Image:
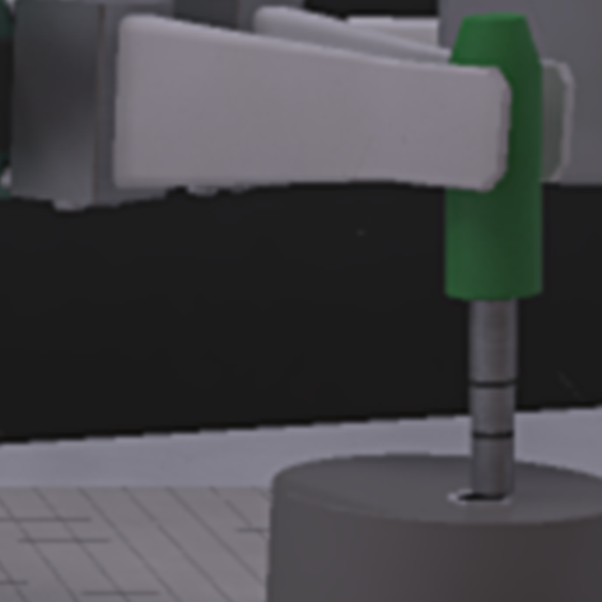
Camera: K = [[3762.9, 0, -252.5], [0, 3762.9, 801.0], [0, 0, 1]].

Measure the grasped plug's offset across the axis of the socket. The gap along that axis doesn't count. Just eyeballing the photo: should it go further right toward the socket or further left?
It should go further left.
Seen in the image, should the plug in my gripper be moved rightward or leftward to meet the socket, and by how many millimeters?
Leftward, 1.7 mm
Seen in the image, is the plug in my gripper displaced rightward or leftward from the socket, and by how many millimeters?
Rightward, 1.7 mm
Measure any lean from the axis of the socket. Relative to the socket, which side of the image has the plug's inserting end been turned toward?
Right
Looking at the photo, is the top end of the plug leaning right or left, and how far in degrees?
Left, 4°
